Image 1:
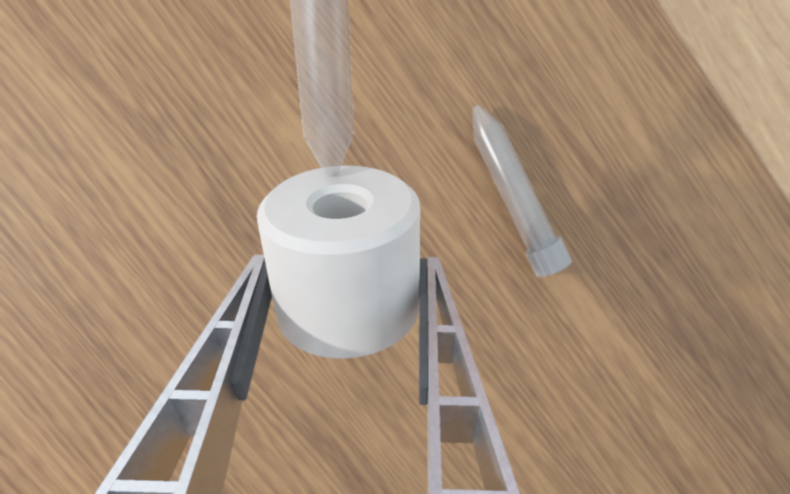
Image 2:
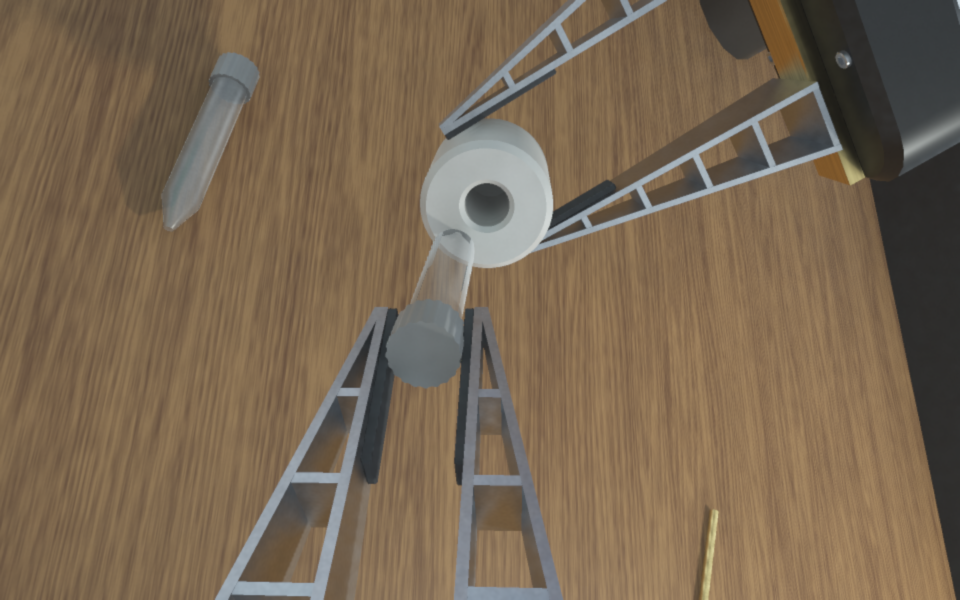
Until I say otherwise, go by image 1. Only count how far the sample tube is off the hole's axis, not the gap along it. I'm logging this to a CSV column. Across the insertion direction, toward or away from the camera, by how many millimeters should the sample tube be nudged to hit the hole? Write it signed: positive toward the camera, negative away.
12
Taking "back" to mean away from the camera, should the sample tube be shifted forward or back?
forward
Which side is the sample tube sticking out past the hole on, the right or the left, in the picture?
left
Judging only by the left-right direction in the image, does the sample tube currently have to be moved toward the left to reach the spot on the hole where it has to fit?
No
